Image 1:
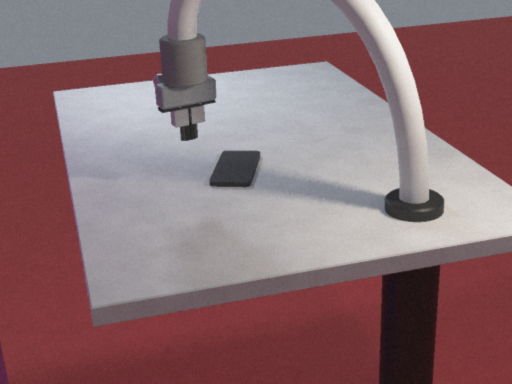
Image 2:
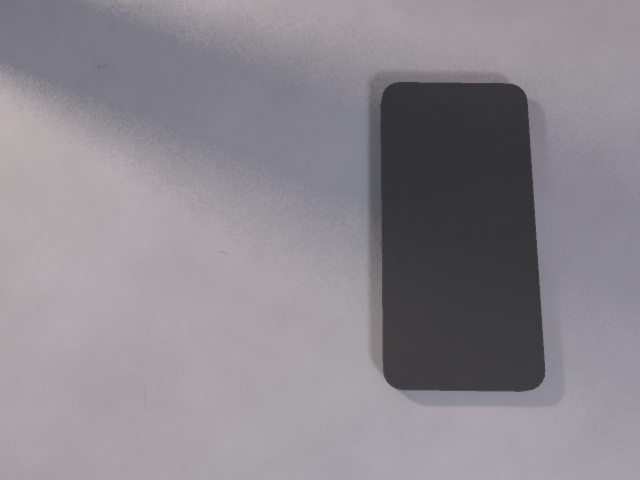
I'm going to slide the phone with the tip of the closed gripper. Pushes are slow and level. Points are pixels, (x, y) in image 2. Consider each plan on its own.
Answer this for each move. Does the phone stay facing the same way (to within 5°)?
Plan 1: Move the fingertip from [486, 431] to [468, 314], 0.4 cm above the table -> Yes
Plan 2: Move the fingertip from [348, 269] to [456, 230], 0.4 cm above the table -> Yes
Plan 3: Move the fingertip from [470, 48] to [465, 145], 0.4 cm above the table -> Yes
